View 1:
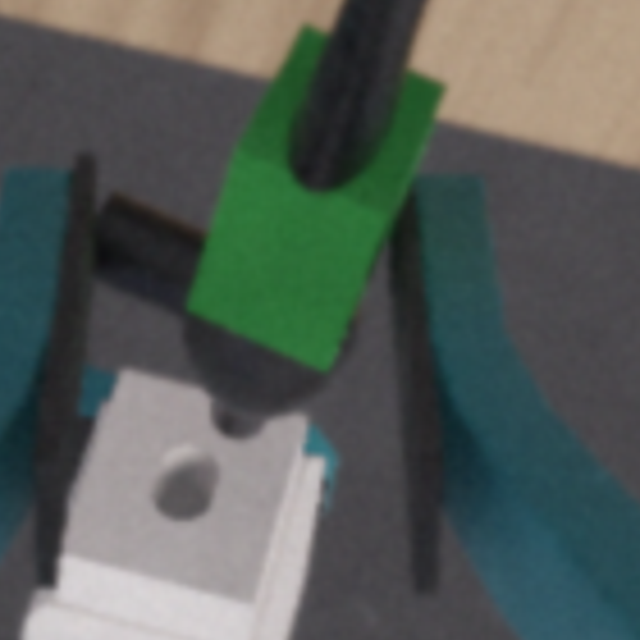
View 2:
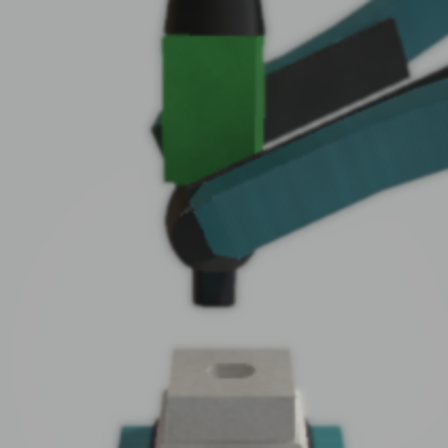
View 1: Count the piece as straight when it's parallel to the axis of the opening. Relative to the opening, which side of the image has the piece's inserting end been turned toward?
Left
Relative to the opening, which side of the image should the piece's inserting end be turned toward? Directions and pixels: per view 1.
Right
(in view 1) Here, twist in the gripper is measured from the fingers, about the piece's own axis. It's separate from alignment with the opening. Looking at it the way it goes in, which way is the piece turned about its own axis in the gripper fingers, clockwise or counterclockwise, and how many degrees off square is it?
22° clockwise
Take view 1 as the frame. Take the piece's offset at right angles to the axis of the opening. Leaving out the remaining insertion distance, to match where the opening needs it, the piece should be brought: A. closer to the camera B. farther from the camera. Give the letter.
A
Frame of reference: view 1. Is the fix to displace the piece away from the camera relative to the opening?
No
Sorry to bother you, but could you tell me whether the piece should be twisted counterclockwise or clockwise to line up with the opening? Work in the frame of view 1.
Counterclockwise
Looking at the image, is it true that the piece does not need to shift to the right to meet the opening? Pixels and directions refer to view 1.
Yes
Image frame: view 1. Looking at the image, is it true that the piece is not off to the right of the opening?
No
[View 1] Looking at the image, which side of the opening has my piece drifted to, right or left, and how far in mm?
Right, 3 mm
